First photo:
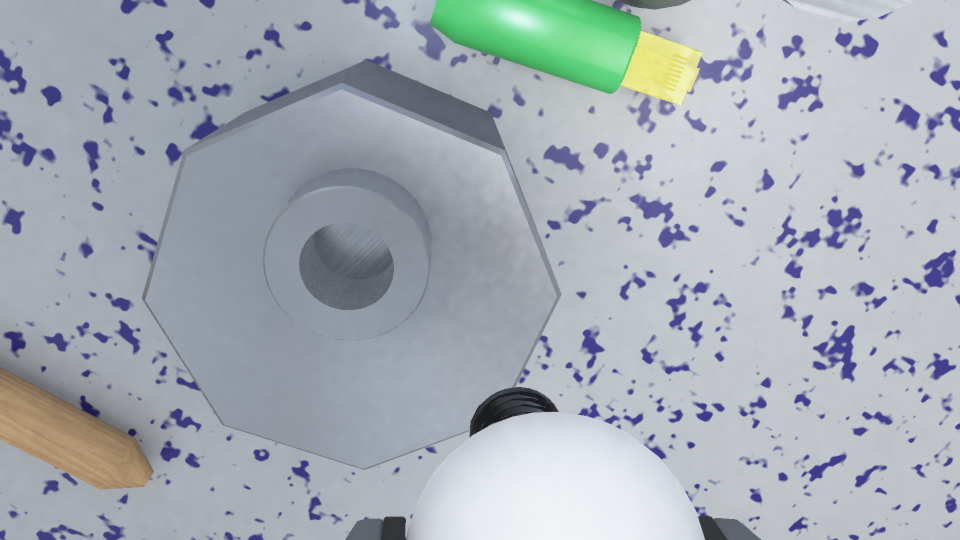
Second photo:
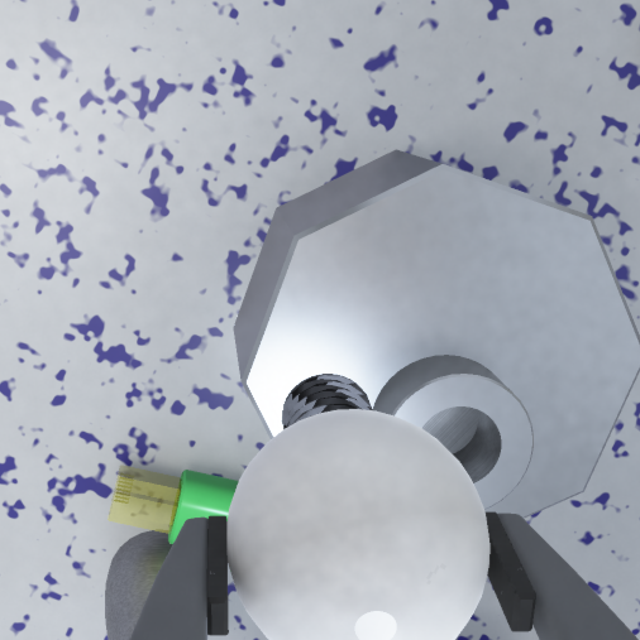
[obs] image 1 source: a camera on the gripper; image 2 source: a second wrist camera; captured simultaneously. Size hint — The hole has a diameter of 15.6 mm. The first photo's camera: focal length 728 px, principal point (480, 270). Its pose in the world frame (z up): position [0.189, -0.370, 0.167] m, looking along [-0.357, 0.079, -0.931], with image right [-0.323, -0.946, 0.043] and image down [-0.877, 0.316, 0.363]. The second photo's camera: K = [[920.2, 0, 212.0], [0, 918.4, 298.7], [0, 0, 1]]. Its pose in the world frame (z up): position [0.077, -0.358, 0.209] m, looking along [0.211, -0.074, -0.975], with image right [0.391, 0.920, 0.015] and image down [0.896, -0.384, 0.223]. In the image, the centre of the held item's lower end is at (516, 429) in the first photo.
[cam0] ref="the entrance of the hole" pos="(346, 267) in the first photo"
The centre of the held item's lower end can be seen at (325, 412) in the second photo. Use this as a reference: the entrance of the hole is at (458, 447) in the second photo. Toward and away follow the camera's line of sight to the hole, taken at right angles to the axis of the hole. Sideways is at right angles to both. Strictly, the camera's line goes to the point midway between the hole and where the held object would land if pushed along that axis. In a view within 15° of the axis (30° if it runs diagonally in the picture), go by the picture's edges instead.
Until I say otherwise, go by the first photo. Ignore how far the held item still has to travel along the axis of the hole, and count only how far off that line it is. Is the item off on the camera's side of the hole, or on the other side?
the other side
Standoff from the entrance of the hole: 2.3 cm
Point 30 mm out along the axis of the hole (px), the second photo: (514, 523)
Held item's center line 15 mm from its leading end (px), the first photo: (530, 481)
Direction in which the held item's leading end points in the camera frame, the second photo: [0.00, -0.36, 0.93]
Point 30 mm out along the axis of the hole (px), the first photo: (316, 352)
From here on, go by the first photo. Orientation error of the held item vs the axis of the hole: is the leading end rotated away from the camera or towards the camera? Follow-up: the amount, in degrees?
8° away
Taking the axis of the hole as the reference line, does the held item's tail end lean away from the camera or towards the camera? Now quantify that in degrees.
8° towards
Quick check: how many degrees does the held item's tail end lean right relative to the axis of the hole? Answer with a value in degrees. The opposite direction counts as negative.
+1
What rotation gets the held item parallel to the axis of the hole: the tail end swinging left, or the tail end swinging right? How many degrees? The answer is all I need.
1° left
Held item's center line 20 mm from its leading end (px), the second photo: (342, 483)
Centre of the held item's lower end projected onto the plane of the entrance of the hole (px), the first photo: (504, 355)
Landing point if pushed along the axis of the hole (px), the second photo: (308, 368)
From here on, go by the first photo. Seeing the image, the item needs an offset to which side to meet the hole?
The left
